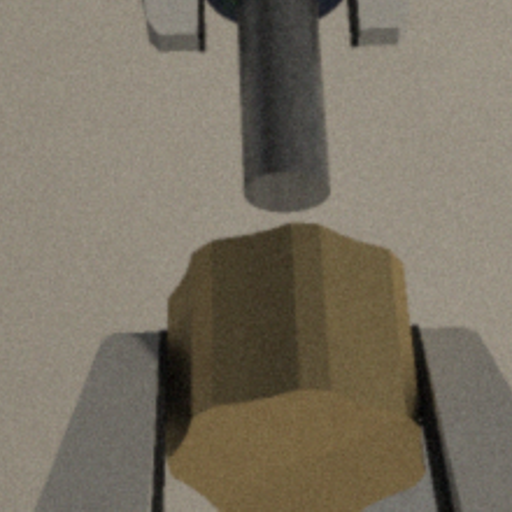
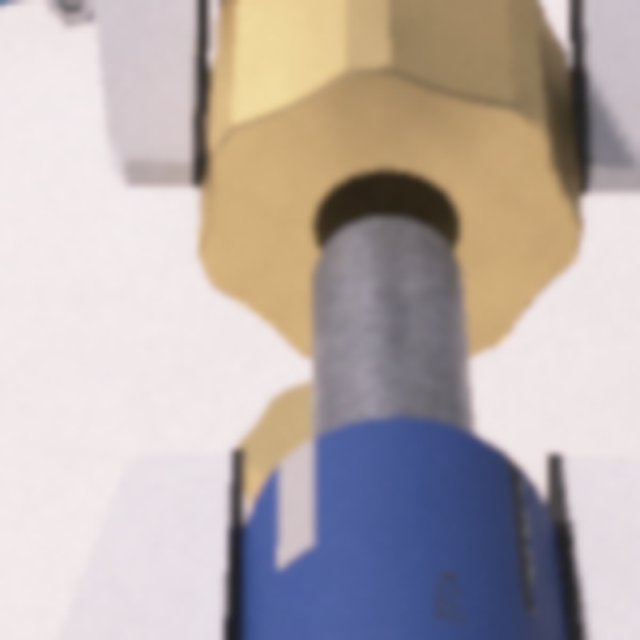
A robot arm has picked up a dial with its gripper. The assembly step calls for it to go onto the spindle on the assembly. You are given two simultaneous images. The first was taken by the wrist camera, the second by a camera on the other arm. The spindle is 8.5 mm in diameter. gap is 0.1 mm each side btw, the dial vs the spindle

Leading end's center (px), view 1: x=289, y=293
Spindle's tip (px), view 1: x=287, y=192
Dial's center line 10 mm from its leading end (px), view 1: x=294, y=387
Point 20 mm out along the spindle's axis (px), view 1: x=298, y=391
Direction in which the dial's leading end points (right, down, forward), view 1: [0.01, -0.69, 0.73]
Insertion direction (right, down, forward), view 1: [-0.01, -0.80, 0.61]
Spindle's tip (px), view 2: x=387, y=283
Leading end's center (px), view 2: x=386, y=227
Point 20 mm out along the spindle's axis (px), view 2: x=380, y=108
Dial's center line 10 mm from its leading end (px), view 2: x=385, y=120
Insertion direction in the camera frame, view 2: [-0.03, 0.34, -0.94]
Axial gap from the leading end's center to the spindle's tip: 9.5 mm
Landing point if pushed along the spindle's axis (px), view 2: x=390, y=316
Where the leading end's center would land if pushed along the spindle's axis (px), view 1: x=284, y=202
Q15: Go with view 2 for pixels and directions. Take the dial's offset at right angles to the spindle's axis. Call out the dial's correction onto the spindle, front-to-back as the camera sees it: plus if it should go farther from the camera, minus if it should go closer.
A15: -2.1 mm
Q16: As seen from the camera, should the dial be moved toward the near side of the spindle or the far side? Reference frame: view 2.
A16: near
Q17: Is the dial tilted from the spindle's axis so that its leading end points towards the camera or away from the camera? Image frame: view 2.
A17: Away
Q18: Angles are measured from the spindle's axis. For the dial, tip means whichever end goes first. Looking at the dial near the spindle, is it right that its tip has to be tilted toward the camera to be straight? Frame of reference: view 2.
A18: Yes
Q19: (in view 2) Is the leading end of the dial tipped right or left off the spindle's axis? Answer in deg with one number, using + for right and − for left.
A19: -1
